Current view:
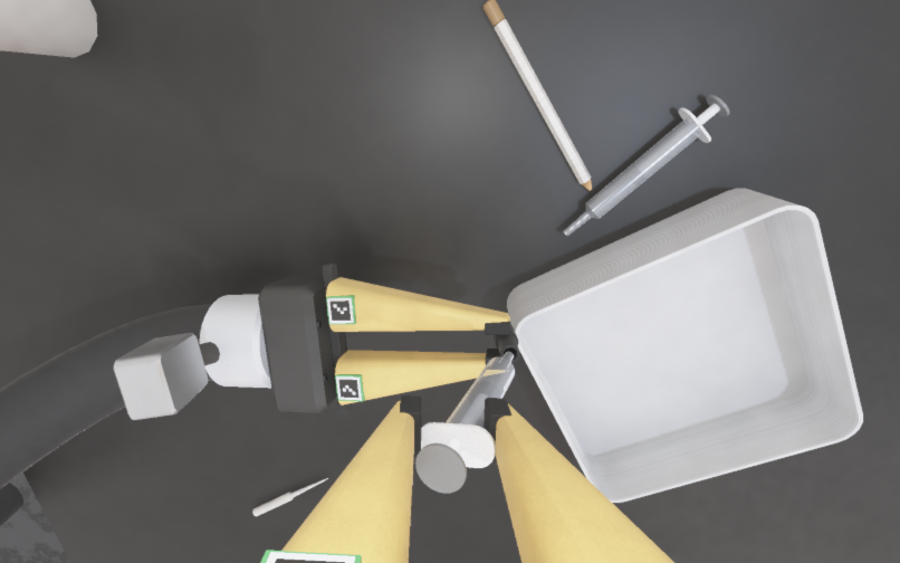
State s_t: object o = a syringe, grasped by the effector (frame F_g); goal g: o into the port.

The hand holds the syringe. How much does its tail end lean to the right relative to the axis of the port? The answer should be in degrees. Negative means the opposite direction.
-15.6

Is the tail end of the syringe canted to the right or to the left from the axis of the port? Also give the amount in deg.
Left, 15.6°

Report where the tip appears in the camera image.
x=509, y=355

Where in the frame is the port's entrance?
x=510, y=354

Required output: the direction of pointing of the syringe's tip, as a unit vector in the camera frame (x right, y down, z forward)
[0.42, -0.23, 0.88]

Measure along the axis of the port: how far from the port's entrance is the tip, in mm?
4.2 mm

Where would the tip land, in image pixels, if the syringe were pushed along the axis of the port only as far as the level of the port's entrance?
x=508, y=353

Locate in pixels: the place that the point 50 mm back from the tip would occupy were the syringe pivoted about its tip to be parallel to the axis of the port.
x=520, y=395
